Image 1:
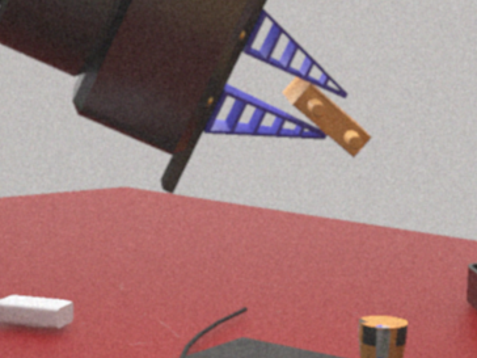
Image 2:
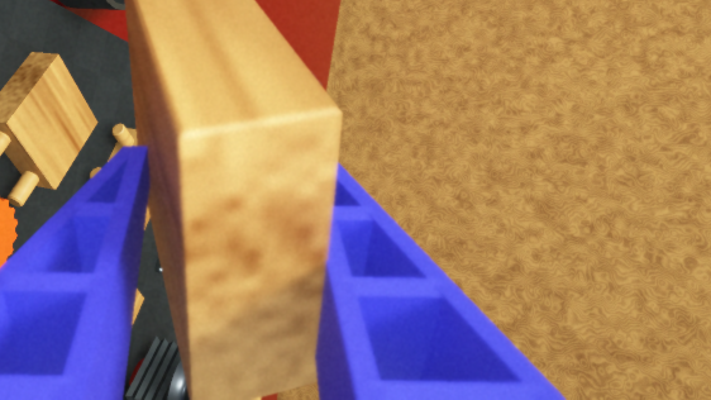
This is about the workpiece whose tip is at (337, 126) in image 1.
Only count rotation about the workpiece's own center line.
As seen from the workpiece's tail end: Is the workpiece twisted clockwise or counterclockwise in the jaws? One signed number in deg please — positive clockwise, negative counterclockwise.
-15
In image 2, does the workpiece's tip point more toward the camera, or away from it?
Away
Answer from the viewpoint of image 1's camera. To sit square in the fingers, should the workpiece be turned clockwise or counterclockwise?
Counterclockwise
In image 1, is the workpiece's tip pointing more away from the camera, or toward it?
Toward
